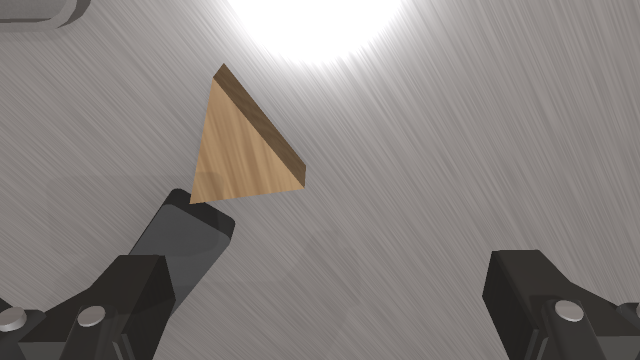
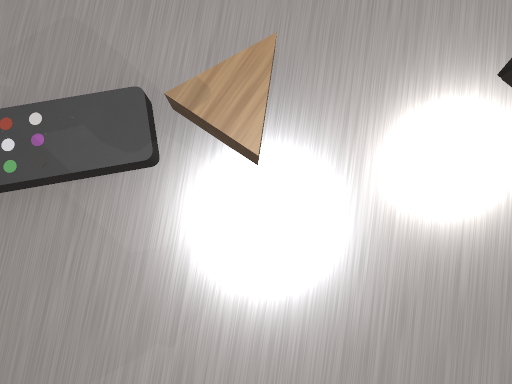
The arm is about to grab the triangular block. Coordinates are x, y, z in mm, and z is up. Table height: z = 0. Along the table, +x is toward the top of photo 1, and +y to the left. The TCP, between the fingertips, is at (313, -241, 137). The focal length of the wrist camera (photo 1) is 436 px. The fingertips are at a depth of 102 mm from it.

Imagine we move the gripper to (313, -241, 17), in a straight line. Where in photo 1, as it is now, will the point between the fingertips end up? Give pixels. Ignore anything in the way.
(325, 102)

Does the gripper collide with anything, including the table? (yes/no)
yes

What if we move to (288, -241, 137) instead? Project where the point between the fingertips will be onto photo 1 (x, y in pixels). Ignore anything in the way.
(326, 348)

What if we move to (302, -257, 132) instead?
(387, 295)
